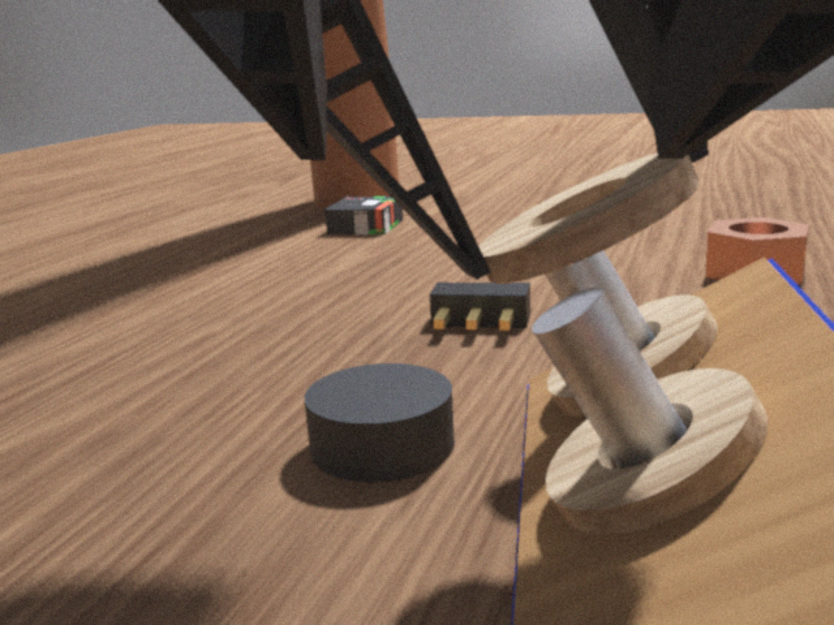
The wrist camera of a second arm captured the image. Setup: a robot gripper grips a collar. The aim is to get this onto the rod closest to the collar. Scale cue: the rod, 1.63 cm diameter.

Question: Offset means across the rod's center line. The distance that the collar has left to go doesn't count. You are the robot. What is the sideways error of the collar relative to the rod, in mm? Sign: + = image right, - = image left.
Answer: +12 mm

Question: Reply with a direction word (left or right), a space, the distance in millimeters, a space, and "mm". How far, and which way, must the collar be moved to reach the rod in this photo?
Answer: left 12 mm

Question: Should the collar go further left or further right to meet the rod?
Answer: left

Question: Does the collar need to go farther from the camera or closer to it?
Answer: Closer to the camera, by 10 mm.

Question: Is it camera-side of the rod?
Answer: No.

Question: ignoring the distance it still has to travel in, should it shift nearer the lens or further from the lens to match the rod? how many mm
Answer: nearer the lens, 10 mm

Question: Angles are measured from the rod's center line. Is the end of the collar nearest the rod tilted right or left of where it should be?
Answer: left

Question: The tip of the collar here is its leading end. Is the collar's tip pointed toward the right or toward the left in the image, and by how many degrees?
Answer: Toward the left, 5°

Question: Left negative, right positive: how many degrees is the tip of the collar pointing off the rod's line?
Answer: -5°
